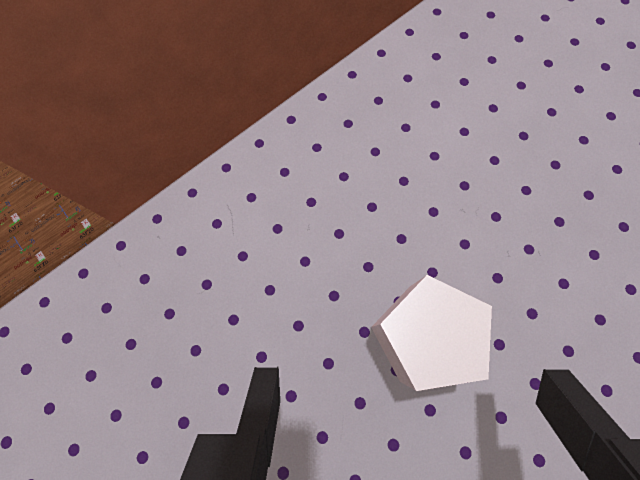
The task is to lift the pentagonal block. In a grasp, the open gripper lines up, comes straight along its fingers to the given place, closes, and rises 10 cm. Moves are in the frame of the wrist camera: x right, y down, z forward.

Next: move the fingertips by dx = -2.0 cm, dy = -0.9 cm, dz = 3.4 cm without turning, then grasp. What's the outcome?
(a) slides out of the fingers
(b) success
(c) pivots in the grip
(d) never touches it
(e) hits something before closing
e

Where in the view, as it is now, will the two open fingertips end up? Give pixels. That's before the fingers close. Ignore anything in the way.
[244, 337] and [455, 338]

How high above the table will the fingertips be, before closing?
2.9 cm

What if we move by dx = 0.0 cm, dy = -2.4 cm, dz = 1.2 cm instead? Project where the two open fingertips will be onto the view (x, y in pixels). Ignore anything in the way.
[282, 316] and [522, 317]
